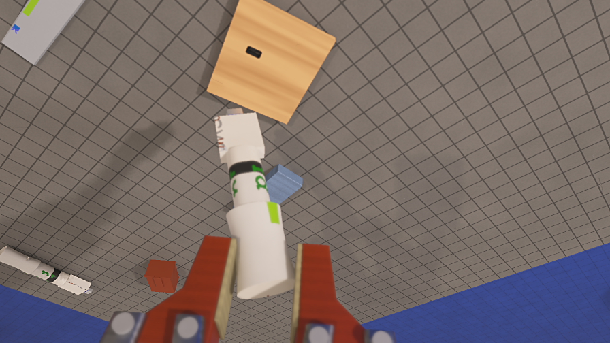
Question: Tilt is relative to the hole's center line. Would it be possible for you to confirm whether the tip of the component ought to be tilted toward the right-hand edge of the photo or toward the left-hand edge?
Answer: It ought to be tilted toward the right-hand edge.
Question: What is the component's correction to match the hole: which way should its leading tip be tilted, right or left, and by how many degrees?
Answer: Right, 16.9 degrees
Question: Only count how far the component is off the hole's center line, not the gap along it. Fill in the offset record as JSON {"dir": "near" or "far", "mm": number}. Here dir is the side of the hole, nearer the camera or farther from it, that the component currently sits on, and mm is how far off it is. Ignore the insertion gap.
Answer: {"dir": "far", "mm": 12}
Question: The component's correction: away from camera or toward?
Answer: Toward the camera.
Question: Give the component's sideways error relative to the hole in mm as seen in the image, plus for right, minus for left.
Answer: -1 mm
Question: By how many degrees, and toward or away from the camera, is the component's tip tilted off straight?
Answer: 1.5 degrees, toward the camera.
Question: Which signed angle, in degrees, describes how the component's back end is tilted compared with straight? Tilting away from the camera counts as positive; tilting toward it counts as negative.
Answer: +1.5°
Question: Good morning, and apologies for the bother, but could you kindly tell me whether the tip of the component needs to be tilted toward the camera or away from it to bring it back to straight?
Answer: Away
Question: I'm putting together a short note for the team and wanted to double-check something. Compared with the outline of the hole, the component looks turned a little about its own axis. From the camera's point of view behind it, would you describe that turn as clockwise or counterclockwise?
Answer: Counterclockwise
